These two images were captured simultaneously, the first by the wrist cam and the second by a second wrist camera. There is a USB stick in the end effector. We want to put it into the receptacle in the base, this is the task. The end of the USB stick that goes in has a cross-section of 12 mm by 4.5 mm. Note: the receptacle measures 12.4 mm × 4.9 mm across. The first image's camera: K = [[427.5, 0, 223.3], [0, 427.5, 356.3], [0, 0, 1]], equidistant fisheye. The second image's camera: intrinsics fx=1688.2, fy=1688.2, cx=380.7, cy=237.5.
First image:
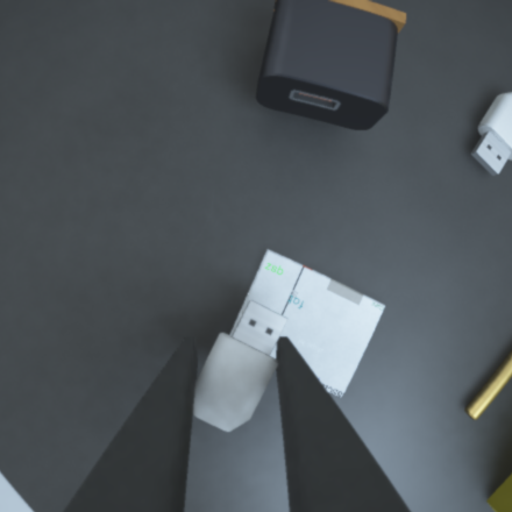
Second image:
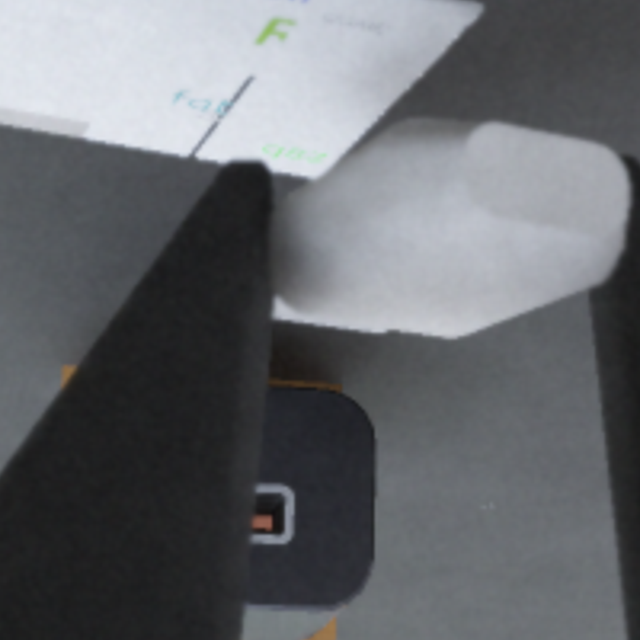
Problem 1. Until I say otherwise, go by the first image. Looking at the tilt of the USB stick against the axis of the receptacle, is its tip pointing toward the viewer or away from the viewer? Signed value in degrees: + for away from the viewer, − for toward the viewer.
7
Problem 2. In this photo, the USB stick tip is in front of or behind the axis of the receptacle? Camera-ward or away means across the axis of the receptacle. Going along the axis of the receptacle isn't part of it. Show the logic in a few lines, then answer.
The first image: tip at [269, 309], receptacle at [314, 100]
The second image: tip at [316, 297], receptacle at [231, 511]
Let g be the gap along the axis, d the offset away from the first image's camera, and s the offset to the right in the first image
s ≈ -0.9 mm
In the first image it looks 58.8 mm out along the axis: 0.91 g + 0.42 d = 58.8
In the second image it looks 18.4 mm out along the axis: 0.22 g + 0.85 d - 0.49 s = 18.4
Solving: g = 62.3 mm, d = 5.0 mm
Answer: Behind
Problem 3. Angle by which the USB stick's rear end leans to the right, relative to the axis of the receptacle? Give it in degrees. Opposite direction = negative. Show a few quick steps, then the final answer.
Tip at [269, 309]
30 mm back along its center line: [222, 401]
If it were straight, that would be at [246, 407]
The difference has a component of 24.8 px to the left
At about 3.39 px/mm, that's 24.8 / 3.39 = 7.3 mm
Its rear end leans asin(7.3 / 30) = 14° that way, so its tip points to the right
Answer: -14
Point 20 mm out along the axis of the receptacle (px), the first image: [302, 162]
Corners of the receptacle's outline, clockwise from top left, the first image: [294, 91], [337, 102], [333, 108], [292, 98]
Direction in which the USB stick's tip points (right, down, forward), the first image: [0.45, -0.89, -0.09]
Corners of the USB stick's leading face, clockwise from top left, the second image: [249, 260], [384, 281], [381, 334], [245, 314]
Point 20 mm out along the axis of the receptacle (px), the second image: [251, 473]
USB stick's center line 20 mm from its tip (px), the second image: [426, 241]
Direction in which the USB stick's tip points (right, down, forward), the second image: [-0.43, 0.23, 0.88]
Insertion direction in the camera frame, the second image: [-0.18, 0.35, 0.92]
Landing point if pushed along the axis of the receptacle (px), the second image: [236, 469]
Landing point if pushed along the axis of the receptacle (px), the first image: [310, 105]
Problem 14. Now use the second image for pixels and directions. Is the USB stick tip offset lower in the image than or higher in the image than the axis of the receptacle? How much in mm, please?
4.9 mm higher
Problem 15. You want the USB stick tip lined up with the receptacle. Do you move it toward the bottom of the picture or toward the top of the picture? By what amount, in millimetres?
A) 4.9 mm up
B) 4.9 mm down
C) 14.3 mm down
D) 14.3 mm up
B
